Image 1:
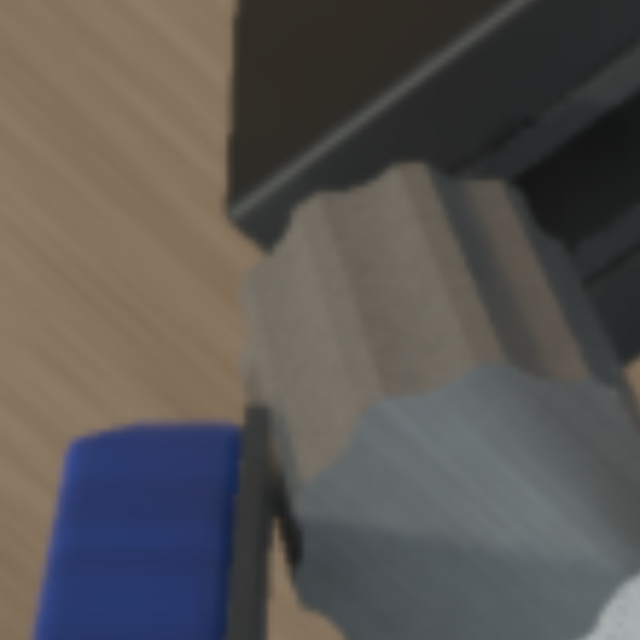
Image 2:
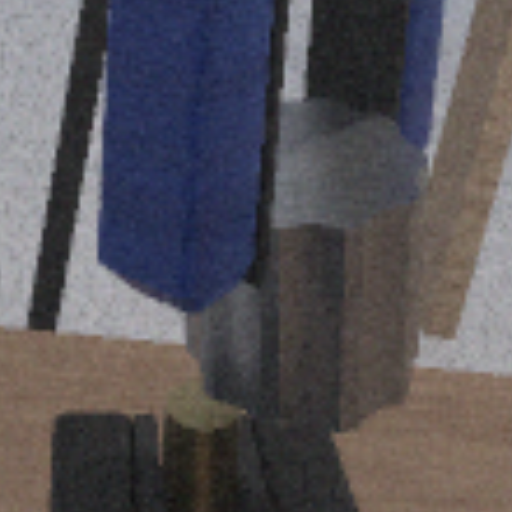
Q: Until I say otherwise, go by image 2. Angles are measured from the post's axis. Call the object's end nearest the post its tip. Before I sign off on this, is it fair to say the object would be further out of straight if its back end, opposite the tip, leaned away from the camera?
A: No
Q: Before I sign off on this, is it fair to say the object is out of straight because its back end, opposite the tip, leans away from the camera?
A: No
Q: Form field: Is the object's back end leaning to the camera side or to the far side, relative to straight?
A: The back end leans 6.7° to the camera side.
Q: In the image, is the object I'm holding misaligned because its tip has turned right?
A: Yes
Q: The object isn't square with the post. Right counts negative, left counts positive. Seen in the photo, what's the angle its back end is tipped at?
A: 2.9°
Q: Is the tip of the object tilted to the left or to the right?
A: The tip is tilted to the right.
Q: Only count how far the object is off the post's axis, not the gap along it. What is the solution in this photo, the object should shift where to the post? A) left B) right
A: A
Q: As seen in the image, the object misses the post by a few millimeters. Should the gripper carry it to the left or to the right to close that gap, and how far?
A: To the left, 6.1 mm
